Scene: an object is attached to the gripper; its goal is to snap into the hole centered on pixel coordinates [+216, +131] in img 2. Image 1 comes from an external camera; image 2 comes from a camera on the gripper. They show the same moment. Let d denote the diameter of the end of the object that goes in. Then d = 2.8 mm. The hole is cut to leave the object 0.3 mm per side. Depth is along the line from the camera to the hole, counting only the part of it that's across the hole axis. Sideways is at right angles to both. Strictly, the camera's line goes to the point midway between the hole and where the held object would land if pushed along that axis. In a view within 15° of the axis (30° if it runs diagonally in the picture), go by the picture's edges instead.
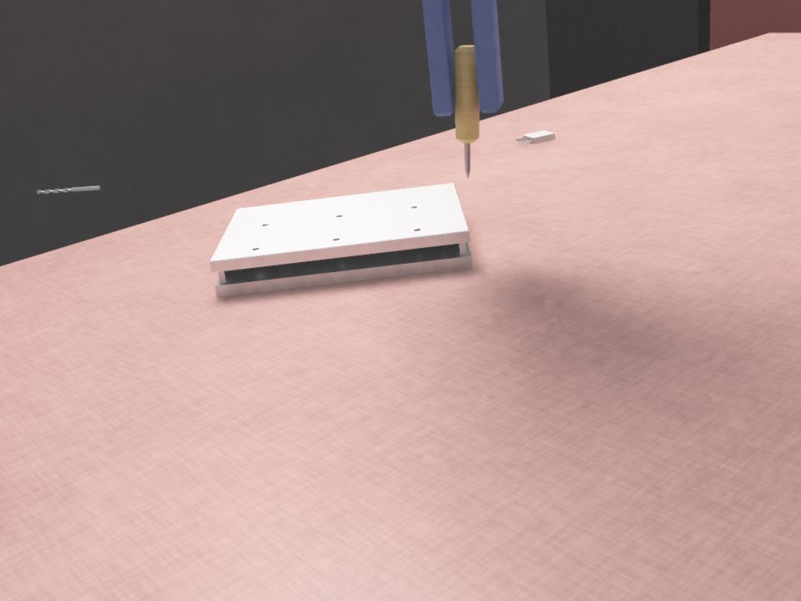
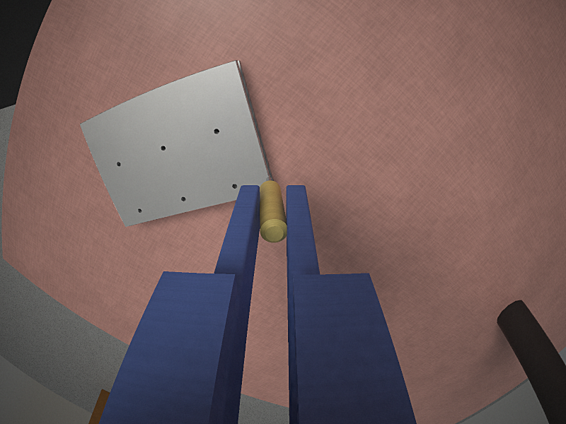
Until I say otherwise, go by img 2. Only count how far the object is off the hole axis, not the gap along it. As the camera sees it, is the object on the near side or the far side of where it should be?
the far side
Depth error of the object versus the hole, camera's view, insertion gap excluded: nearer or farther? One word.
farther
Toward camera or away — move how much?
6 mm toward the camera.
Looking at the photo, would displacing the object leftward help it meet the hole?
Yes
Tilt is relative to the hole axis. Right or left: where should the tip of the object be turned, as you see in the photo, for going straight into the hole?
right
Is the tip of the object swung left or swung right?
It's swung left.
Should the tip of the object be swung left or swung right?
It should be swung right.
